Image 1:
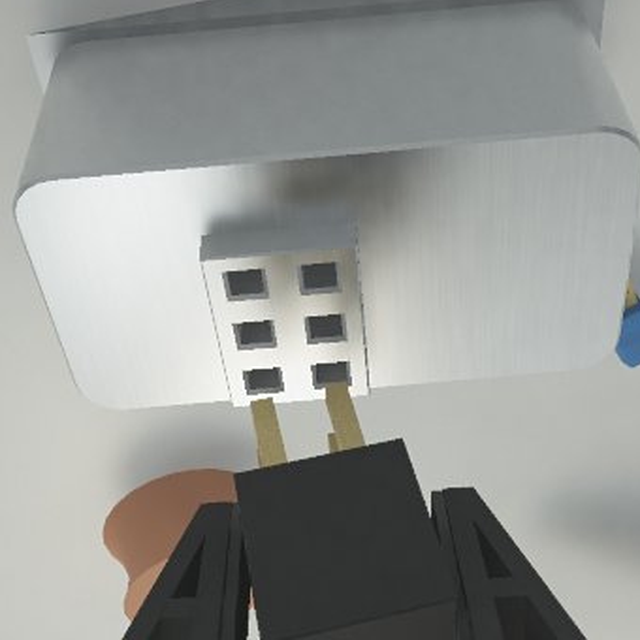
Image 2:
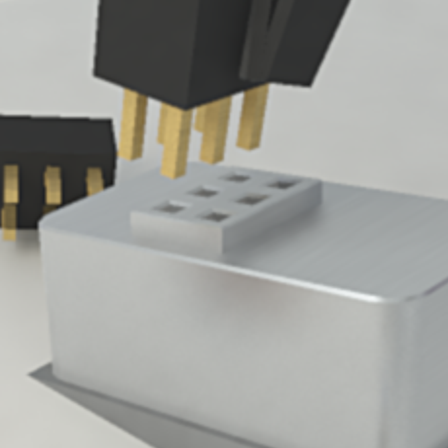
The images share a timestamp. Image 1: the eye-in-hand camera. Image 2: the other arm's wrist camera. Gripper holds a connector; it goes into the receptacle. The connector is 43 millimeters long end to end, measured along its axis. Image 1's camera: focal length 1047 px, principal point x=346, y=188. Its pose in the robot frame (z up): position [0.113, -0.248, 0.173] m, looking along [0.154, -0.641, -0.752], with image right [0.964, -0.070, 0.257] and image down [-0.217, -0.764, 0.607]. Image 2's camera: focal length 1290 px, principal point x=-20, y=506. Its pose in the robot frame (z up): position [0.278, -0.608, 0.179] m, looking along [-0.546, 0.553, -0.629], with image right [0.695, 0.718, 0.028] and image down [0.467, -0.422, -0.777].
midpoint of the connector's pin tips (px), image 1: x=303, y=445
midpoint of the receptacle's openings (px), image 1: x=290, y=332
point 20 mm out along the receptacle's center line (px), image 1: x=292, y=429
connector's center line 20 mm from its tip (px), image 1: x=329, y=549
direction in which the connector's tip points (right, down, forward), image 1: [-0.23, -0.60, 0.77]
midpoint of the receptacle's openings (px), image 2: x=227, y=194
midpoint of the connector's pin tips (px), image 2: x=189, y=151
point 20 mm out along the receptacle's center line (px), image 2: x=225, y=104
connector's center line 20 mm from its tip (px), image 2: x=201, y=56
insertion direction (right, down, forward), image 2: [0.12, 0.86, 0.50]
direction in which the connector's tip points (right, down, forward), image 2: [-0.02, 0.80, 0.61]
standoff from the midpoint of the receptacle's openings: 13.4 mm
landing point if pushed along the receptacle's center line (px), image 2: x=191, y=212
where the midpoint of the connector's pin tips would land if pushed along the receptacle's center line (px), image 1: x=301, y=383
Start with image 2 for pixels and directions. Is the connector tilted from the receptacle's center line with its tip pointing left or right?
left
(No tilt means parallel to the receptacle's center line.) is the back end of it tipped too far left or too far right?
right
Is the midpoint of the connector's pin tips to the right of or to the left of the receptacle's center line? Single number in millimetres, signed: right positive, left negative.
-7.8
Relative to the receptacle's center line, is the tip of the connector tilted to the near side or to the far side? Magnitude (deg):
6 deg to the far side
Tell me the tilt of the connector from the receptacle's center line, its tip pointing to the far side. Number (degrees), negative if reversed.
6
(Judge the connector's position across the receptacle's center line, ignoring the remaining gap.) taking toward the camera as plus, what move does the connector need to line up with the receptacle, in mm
-10.9 mm
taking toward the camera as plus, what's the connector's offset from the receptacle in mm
+10.9 mm
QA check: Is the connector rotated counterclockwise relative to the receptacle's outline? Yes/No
No
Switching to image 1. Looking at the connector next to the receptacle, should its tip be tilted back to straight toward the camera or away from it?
Its tip should be tilted back toward the camera.
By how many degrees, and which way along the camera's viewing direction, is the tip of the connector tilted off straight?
2° away from the camera
